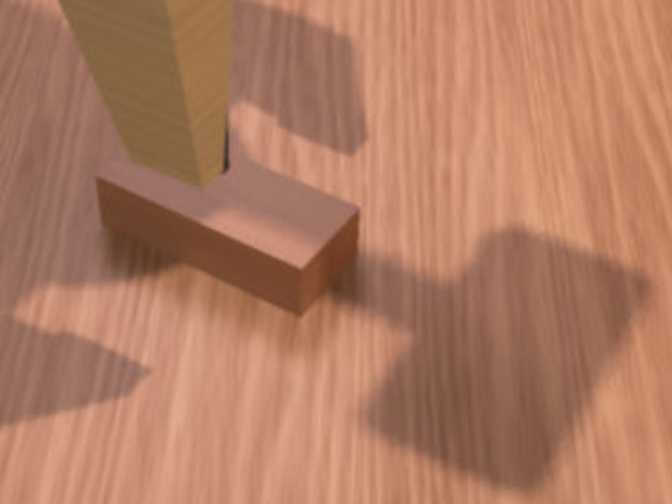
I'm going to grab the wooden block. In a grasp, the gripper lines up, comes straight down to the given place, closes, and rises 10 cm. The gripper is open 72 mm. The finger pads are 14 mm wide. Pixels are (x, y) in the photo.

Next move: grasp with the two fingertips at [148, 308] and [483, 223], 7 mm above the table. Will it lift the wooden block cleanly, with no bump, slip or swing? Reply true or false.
false
